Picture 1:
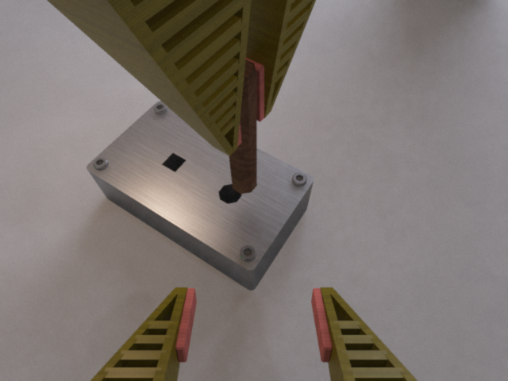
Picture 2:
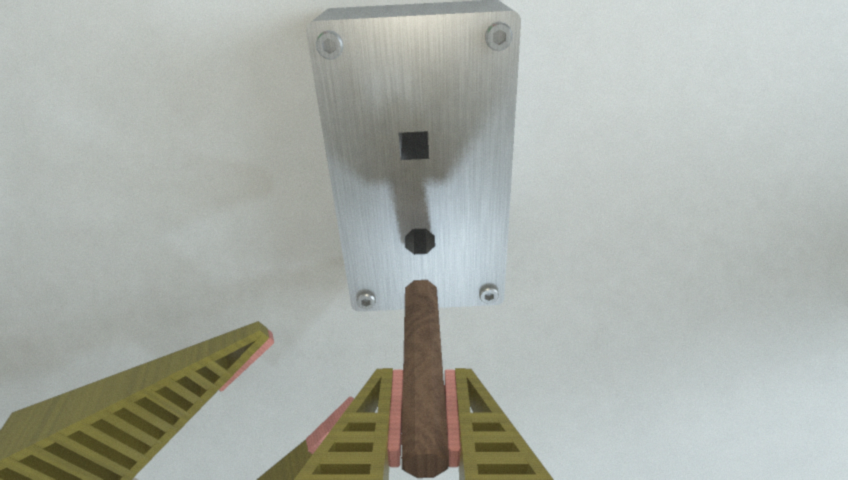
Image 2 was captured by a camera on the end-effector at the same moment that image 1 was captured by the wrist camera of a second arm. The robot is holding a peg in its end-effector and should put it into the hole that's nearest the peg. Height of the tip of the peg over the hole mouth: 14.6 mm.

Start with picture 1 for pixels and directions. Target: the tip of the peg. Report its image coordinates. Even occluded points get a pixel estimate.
(244, 184)
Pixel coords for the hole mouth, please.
(230, 193)
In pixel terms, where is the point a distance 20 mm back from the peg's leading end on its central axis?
(242, 152)
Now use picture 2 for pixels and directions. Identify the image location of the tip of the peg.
(420, 291)
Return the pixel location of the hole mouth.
(419, 241)
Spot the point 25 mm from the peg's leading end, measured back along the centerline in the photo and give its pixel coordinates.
(422, 352)
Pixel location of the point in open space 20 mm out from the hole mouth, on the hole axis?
(420, 280)
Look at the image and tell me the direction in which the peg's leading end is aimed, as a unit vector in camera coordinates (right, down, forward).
[-0.02, -0.54, 0.84]
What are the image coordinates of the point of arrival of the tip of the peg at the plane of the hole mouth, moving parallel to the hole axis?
(420, 262)
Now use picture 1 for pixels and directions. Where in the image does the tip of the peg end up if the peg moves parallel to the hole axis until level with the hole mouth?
(245, 202)
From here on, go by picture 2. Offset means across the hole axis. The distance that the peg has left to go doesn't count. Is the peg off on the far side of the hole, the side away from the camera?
Yes
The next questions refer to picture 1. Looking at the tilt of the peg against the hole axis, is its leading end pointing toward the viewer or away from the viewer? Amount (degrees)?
0 degrees
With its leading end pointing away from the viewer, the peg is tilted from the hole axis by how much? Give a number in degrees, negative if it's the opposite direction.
0
